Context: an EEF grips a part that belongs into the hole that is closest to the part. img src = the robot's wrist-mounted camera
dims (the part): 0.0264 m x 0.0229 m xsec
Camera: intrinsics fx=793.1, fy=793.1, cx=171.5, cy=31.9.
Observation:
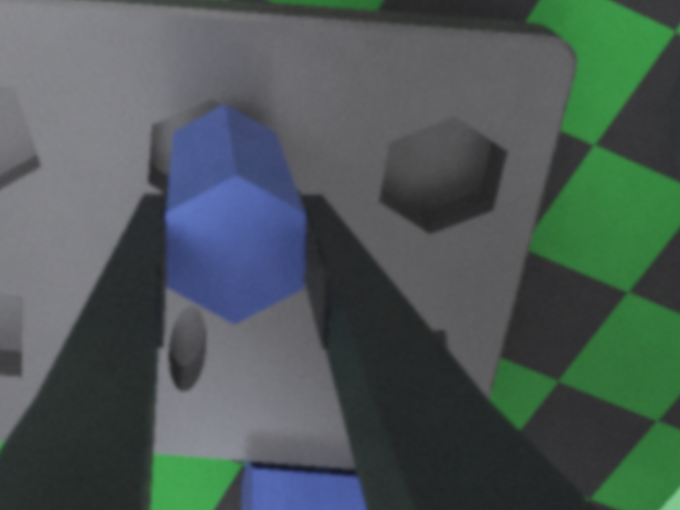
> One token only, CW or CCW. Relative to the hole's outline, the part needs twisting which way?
CW
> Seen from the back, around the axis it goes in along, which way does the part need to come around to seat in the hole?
Clockwise
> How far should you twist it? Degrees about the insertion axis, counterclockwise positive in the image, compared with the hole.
-5
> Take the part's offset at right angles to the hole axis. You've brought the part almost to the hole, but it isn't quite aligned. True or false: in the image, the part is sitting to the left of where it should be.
False
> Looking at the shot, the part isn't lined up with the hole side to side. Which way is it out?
Right
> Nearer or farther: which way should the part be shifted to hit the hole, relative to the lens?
Farther
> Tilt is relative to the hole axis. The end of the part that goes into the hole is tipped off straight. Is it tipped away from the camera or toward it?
away
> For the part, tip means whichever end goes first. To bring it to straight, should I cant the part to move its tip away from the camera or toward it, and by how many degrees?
Tip toward the camera, 10°
